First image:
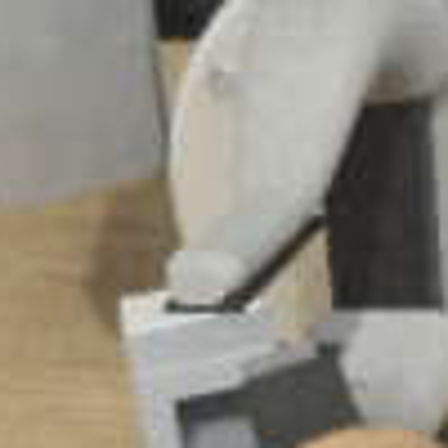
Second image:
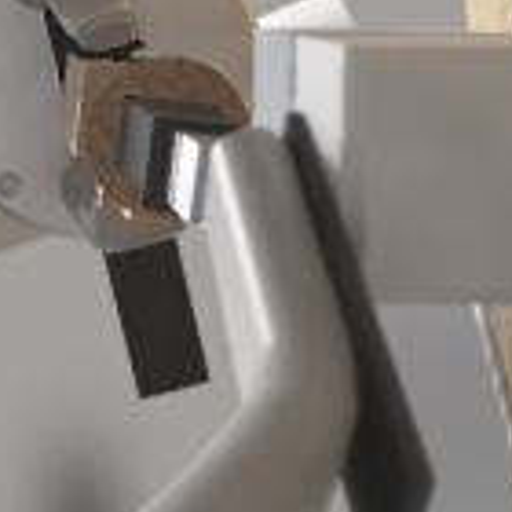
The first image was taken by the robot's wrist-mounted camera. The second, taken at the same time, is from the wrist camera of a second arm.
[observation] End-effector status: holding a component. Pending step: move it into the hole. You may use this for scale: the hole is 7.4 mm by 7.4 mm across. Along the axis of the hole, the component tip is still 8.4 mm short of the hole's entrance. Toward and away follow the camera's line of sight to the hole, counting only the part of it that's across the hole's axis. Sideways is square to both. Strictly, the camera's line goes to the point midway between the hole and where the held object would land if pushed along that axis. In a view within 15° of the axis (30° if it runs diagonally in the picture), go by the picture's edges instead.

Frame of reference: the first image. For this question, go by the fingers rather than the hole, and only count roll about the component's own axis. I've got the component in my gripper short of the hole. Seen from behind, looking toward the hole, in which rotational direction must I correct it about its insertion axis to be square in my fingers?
Clockwise
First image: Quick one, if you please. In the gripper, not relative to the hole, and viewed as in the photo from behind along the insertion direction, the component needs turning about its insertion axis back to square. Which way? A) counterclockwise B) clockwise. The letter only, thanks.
B
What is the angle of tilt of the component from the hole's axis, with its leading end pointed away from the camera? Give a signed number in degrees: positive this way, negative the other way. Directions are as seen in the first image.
0
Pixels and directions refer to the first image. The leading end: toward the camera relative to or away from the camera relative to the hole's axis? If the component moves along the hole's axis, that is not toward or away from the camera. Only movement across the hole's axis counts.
toward
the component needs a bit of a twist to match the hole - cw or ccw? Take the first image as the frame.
cw
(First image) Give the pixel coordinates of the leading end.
x=282, y=380
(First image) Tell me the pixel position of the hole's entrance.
x=215, y=428
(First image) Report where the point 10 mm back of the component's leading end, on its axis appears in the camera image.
x=301, y=421
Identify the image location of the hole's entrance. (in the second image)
x=348, y=123
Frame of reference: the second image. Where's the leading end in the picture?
x=230, y=188
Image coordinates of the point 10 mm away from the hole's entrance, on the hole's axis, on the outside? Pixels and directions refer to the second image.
x=312, y=108
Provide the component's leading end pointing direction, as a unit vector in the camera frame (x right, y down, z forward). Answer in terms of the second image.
[0.05, 0.06, -1.00]
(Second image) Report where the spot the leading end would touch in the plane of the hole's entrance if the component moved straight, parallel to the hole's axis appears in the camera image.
x=252, y=208
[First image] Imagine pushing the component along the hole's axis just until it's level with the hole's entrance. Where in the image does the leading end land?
x=270, y=348
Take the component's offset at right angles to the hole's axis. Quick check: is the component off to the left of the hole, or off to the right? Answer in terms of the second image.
It's off to the left.
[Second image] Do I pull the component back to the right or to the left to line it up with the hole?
right
